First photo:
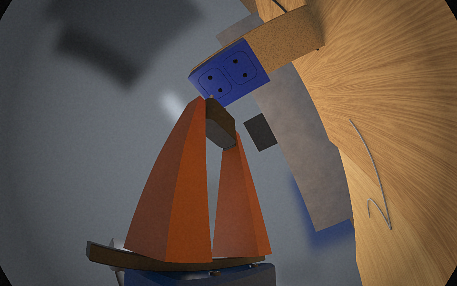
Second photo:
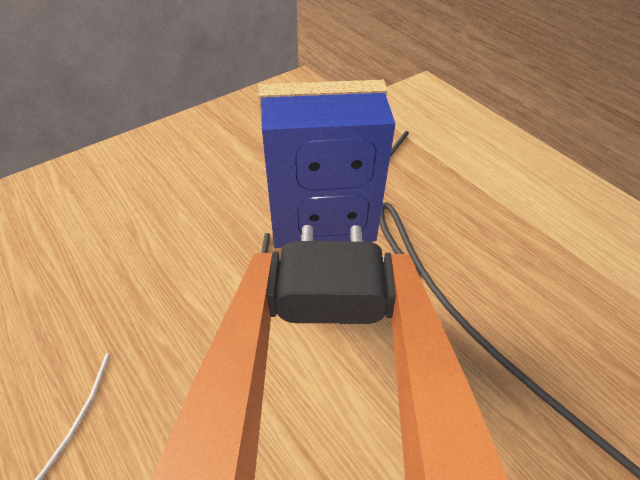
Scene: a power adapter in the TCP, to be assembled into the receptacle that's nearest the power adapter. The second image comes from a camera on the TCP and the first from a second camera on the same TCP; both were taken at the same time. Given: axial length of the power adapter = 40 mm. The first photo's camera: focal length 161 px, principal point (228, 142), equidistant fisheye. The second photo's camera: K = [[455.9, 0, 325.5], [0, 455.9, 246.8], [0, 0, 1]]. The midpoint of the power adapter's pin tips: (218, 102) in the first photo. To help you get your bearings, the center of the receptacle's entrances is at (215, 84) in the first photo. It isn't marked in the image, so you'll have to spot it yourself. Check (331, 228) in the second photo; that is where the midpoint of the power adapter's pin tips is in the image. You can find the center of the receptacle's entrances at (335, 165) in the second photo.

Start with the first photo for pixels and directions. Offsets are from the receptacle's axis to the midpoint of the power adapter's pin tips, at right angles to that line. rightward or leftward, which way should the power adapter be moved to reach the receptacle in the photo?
leftward
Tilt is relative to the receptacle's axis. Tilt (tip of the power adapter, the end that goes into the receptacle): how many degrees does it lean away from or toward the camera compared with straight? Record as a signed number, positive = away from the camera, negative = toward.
-8.4°
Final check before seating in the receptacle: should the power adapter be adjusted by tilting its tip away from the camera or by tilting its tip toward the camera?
It should be adjusted by tilting its tip 8.4° away from the camera.
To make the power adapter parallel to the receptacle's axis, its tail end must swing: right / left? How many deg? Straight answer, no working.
0.6 deg left
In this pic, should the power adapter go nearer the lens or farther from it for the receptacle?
Nearer
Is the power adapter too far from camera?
Yes
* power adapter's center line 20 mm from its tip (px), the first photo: (217, 117)
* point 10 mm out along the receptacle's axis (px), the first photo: (214, 87)
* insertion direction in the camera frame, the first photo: [-0.02, -0.69, 0.73]
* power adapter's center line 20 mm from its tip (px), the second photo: (331, 265)
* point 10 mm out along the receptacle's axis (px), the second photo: (338, 180)
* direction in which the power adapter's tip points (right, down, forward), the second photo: [0.01, -0.71, 0.71]
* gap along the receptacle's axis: 36.3 mm
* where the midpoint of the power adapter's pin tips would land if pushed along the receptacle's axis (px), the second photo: (322, 168)
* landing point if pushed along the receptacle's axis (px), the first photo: (219, 87)
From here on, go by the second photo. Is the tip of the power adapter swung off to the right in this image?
Yes.
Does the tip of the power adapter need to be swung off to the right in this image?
No.
